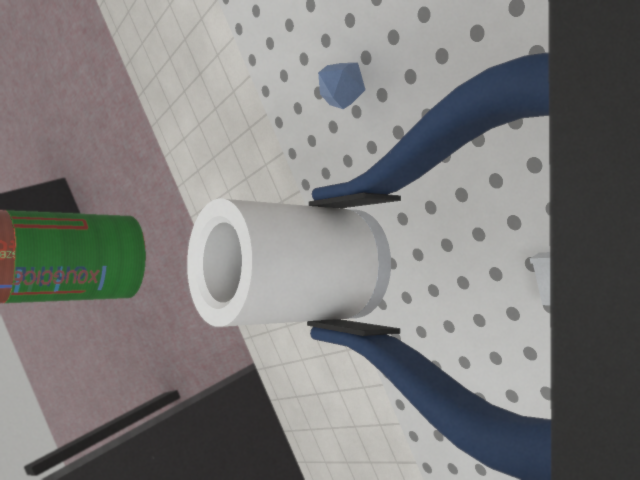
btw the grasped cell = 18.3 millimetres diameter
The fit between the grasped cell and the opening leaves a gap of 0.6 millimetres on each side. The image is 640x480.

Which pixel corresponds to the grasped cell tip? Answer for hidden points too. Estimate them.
[130, 256]
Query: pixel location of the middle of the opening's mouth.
[217, 262]
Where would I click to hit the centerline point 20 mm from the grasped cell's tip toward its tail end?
[34, 256]
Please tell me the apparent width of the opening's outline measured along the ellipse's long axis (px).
80 px
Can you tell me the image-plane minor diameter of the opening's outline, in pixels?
40 px
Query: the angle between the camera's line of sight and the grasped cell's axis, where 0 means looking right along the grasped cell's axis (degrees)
68°
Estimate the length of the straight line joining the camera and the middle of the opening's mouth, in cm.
15.5 cm
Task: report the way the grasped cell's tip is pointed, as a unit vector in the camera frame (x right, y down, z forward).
[0.78, 0.02, 0.62]
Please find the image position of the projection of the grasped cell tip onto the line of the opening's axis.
[131, 261]
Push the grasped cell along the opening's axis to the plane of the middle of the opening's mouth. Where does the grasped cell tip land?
[215, 258]
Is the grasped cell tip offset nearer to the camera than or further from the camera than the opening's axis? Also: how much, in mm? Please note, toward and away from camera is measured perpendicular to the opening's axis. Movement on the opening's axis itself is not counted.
further, 1 mm
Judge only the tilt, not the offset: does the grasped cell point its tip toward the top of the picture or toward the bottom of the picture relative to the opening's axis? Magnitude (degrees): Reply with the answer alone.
up, 1°
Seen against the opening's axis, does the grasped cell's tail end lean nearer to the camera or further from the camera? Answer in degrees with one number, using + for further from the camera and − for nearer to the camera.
0
